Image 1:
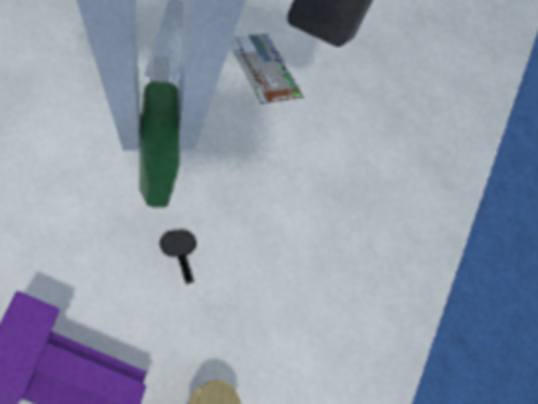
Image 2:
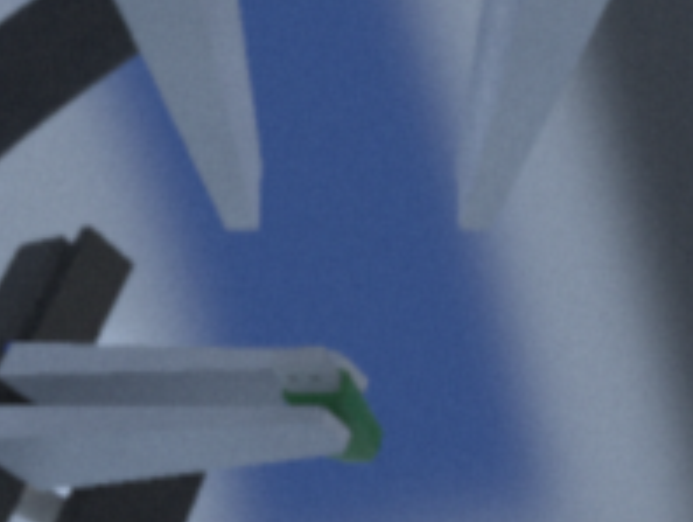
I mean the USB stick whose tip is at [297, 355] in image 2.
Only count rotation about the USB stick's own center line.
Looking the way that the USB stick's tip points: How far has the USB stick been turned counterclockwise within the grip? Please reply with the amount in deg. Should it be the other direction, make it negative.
-7
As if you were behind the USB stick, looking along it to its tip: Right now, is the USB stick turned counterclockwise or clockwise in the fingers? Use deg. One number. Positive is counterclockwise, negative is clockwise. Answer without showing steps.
-7
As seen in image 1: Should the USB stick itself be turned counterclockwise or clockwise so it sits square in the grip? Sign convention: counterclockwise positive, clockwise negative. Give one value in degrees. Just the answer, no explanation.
7
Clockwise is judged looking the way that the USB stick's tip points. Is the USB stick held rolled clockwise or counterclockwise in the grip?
clockwise
